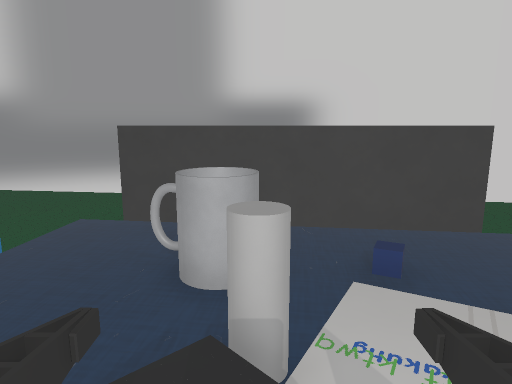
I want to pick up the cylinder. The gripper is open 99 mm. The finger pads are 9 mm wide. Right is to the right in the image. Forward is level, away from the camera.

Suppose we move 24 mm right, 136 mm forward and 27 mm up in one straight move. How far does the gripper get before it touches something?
All the way

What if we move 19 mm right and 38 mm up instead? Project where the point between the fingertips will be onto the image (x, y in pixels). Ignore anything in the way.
(322, 204)

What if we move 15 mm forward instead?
(256, 298)

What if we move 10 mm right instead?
(288, 320)
